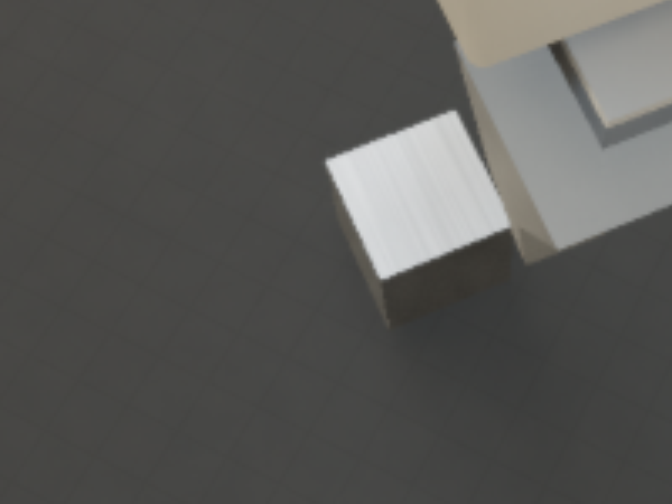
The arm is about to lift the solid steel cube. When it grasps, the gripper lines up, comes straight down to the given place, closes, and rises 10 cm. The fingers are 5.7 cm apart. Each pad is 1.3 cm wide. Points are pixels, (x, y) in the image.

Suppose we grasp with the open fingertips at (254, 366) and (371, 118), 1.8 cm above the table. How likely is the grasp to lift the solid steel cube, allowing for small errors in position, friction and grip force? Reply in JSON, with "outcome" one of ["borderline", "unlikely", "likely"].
{"outcome": "unlikely"}
